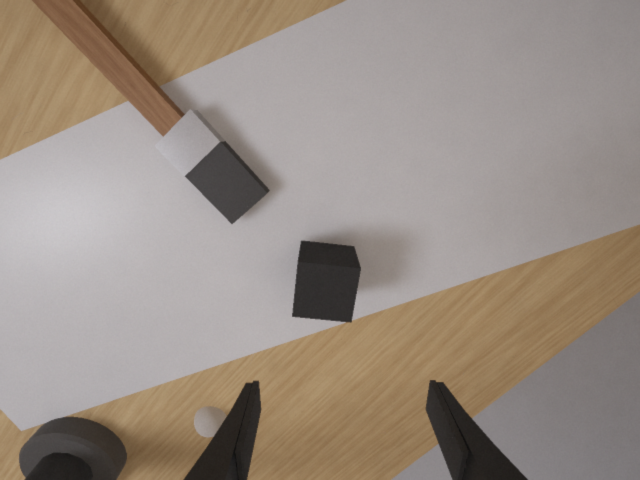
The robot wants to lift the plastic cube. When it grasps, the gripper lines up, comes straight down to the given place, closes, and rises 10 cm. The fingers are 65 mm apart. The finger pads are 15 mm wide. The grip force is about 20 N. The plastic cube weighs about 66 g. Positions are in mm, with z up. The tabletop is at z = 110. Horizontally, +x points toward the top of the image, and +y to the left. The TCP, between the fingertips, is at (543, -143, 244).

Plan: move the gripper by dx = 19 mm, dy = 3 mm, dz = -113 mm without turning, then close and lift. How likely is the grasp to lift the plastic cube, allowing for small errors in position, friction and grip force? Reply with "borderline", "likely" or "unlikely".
borderline

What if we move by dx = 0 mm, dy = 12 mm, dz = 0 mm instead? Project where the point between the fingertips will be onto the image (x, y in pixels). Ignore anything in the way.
(314, 394)

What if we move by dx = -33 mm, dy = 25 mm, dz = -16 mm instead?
(287, 421)

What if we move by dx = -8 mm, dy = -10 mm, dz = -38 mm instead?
(357, 347)

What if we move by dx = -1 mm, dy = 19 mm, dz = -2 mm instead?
(295, 392)
